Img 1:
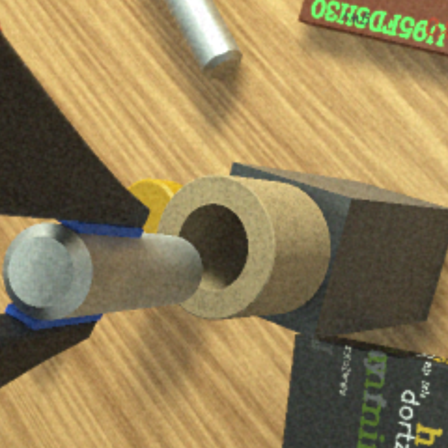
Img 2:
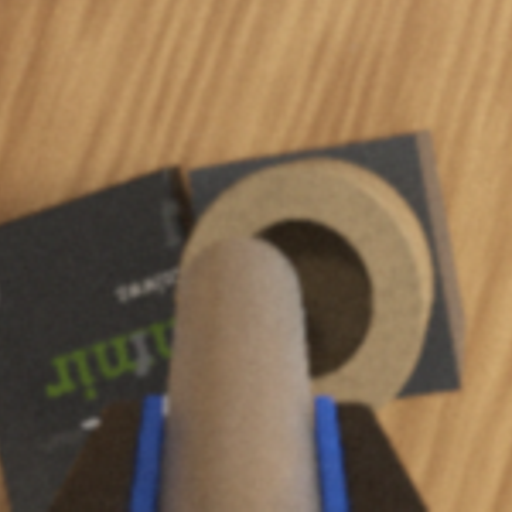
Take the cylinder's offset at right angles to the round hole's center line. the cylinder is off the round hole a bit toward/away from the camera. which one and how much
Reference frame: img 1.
away, 4 mm
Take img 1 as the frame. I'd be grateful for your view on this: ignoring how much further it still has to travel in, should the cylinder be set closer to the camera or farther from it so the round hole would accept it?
closer
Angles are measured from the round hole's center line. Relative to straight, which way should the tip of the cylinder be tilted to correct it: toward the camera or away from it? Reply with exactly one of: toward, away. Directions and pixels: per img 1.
toward
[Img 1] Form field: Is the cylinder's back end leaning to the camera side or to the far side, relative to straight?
The back end leans 19° to the camera side.
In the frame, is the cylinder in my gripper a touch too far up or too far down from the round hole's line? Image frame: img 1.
down
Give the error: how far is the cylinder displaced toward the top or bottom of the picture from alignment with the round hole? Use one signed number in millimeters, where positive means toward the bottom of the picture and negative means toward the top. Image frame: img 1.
+5 mm
